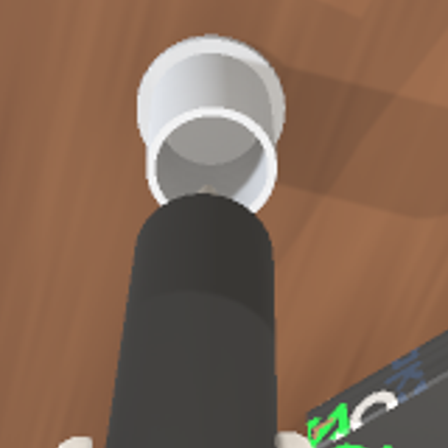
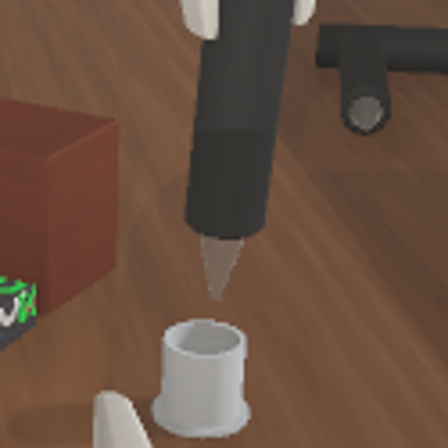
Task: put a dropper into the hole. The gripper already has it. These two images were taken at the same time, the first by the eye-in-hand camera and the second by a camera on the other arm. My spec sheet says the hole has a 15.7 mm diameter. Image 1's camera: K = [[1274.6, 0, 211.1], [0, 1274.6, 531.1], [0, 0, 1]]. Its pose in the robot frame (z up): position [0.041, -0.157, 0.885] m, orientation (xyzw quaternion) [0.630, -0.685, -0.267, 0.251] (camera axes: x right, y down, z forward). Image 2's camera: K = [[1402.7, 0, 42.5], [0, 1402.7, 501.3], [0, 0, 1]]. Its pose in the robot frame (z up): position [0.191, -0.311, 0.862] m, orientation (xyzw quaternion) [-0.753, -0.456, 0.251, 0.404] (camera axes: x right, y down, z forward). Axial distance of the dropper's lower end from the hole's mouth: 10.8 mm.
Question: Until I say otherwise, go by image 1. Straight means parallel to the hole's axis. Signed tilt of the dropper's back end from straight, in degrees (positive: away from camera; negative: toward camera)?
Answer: -3°
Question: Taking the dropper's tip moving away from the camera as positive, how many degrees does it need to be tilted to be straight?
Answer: -3°
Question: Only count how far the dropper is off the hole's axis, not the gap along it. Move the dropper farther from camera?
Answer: Yes
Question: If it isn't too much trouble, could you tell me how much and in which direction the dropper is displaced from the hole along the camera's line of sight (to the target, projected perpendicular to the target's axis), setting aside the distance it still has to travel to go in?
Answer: 2 mm toward the camera
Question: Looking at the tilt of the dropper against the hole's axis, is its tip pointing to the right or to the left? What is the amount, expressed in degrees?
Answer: 2° right
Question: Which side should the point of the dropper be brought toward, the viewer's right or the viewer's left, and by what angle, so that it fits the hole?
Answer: The viewer's left, 2°
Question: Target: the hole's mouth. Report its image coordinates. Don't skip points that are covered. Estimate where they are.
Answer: (211, 169)
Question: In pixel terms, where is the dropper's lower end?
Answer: (207, 192)
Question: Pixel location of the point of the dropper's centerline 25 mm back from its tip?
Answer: (202, 288)
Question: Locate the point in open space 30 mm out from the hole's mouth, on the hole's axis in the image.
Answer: (213, 286)
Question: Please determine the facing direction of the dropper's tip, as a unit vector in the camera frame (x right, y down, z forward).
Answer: [0.03, -0.65, 0.76]
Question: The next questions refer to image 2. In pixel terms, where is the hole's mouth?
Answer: (204, 338)
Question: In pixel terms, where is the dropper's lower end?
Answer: (214, 297)
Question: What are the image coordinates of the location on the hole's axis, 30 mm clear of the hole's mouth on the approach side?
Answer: (212, 210)
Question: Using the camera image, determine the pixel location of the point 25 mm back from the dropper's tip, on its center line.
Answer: (227, 188)
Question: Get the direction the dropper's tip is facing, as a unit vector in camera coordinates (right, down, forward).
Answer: [-0.04, 0.82, 0.57]
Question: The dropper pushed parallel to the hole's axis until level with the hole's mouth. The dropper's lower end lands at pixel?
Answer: (212, 342)
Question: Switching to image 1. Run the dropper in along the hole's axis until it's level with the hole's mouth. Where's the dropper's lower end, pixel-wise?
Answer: (207, 154)
